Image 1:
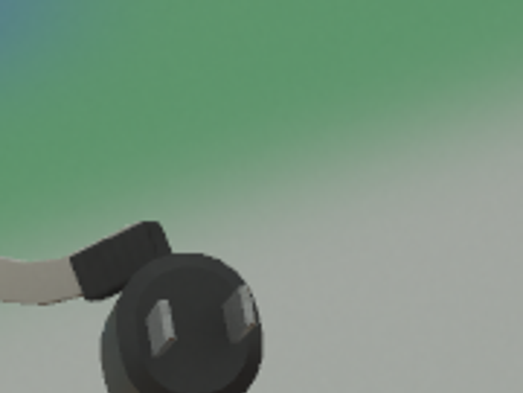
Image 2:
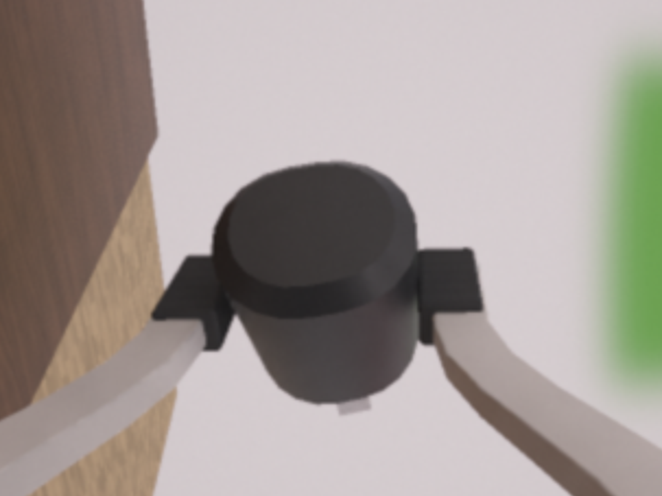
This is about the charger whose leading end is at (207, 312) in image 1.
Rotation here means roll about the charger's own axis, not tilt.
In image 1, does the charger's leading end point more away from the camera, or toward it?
toward

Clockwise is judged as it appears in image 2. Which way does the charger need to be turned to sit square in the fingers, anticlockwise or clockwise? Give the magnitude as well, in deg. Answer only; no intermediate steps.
clockwise, 11°
